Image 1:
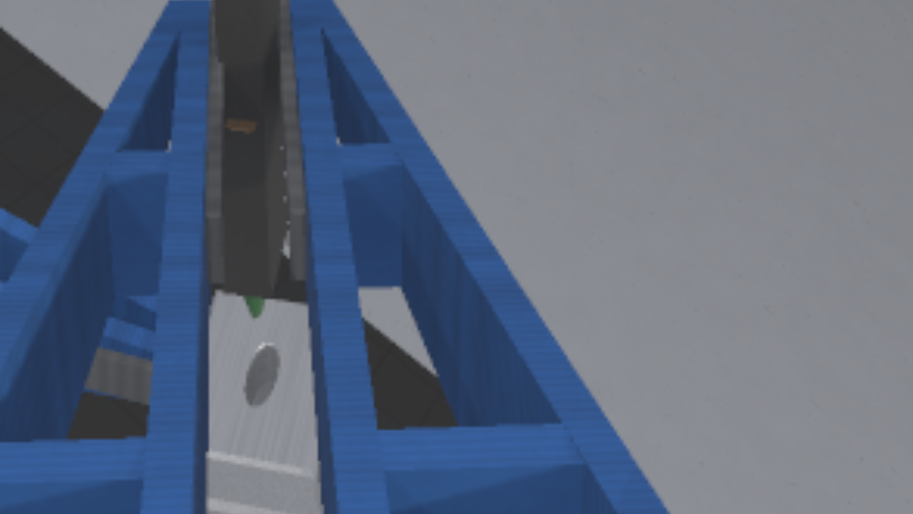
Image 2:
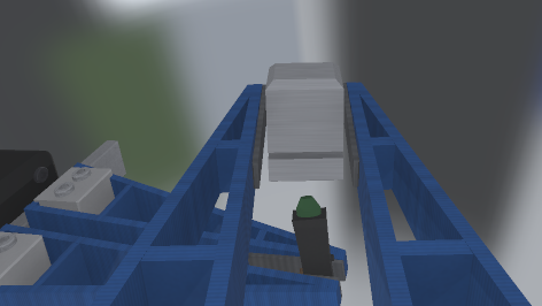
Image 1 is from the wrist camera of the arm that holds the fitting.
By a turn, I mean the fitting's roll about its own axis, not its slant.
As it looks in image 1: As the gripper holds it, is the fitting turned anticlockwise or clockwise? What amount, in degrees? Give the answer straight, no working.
clockwise, 11.9°
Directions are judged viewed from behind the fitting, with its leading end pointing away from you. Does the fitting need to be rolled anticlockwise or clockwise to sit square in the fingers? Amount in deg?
anticlockwise, 11.9°
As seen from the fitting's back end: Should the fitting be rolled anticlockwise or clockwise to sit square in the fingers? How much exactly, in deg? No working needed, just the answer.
anticlockwise, 11.9°
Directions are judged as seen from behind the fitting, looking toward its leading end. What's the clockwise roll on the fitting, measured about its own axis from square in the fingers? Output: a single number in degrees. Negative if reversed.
11.9
